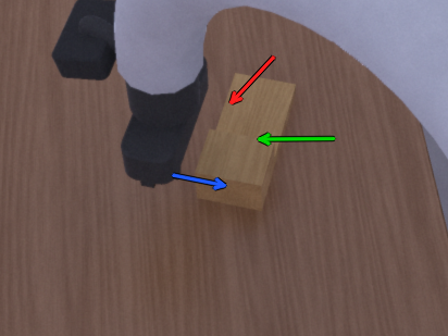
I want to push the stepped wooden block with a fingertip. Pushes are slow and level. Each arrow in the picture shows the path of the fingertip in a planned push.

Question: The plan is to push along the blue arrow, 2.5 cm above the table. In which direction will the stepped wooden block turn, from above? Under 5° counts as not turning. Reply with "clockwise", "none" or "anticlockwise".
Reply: anticlockwise
